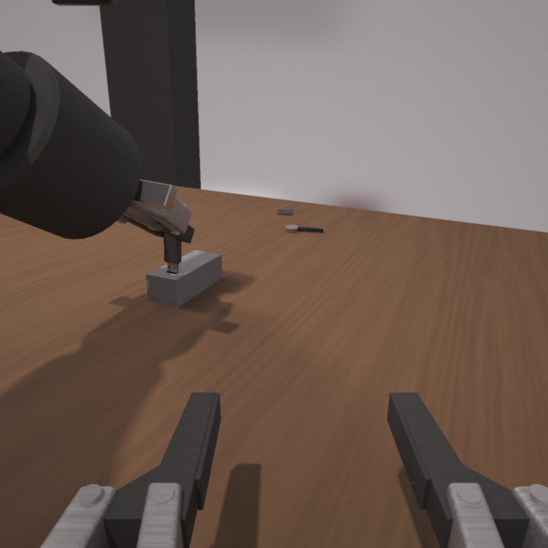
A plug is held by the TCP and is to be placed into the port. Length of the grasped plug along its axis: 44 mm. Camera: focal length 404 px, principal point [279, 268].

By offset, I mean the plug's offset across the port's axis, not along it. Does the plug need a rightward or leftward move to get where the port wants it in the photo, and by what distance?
Leftward, 1.2 mm

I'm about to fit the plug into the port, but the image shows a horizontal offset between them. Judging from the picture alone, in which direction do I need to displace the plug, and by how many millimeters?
Left, 1.2 mm.

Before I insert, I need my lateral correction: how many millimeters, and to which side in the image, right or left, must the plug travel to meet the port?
1.2 mm, left

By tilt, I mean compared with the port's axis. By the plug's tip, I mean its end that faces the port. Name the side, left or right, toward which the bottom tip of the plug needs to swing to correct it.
right
